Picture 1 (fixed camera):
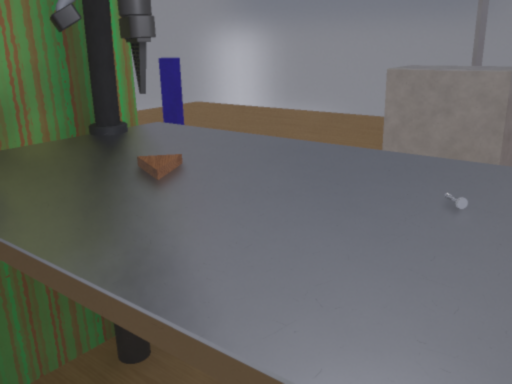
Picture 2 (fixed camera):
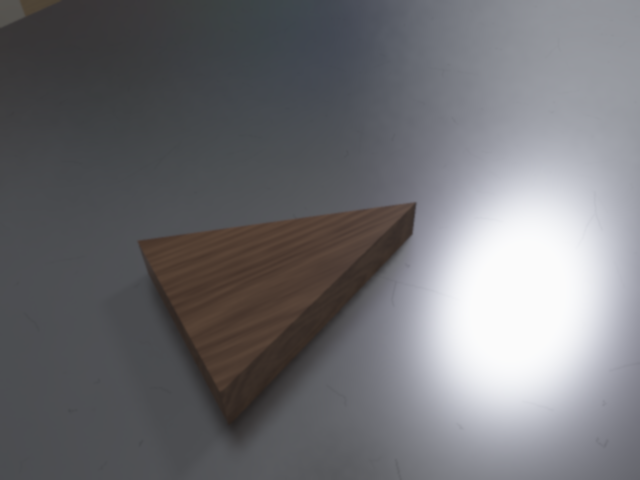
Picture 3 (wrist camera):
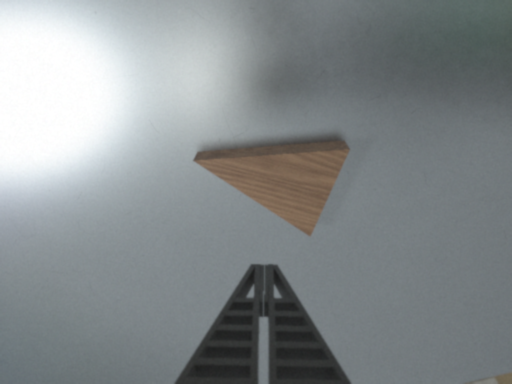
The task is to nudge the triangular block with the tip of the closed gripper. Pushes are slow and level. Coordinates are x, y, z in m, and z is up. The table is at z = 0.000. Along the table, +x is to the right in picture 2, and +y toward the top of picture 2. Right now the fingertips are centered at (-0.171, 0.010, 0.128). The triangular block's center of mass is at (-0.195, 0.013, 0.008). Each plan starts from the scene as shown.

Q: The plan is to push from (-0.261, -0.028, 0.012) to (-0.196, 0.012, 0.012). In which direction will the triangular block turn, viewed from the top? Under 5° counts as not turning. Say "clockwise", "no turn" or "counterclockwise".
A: no turn

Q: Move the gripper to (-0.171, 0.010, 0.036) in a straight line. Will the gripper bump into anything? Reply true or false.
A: false

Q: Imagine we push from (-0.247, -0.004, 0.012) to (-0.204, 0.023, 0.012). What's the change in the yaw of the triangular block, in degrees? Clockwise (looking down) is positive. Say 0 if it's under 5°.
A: 21

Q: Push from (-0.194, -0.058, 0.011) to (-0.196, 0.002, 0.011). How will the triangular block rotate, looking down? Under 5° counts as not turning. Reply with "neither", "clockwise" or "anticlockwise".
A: clockwise

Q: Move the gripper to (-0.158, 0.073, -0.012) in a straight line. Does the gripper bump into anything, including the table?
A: Yes

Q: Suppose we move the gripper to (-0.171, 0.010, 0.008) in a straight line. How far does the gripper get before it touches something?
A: About 0.112 m

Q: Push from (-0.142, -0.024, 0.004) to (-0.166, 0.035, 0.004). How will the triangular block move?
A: It slides, and turns counterclockwise by about 25° (seen from above).

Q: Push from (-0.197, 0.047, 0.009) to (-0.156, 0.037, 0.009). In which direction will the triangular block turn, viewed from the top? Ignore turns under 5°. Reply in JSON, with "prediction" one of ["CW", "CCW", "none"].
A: {"prediction": "CW"}
